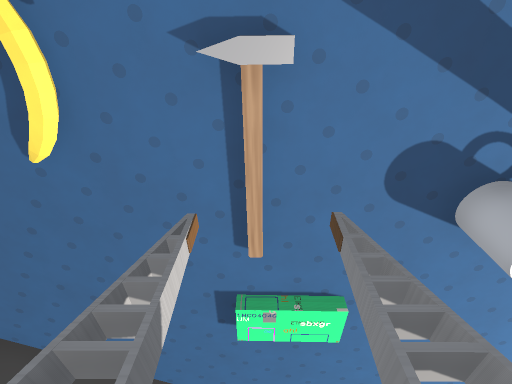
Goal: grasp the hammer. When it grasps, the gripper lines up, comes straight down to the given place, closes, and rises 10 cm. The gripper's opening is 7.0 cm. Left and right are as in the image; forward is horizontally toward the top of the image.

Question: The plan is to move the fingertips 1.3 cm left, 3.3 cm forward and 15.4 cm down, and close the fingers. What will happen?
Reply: It's held firmly, and lifts cleanly.

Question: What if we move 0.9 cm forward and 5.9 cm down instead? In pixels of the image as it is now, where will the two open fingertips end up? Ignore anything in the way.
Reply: (213, 157) and (313, 156)

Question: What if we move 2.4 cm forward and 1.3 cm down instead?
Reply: (197, 167) and (331, 165)

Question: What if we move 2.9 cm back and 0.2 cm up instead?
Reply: (203, 260) and (323, 260)

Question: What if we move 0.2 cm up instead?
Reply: (197, 222) and (331, 221)
